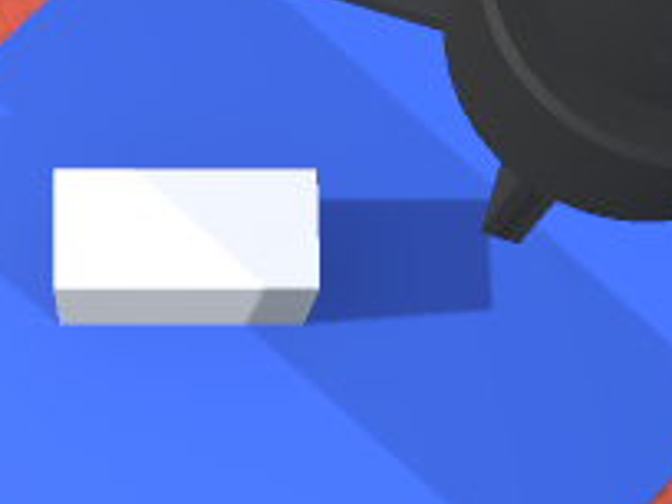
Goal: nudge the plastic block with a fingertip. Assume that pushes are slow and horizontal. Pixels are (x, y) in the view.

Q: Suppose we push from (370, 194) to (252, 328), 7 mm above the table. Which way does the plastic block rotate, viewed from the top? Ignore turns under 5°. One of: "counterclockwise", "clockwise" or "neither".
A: clockwise
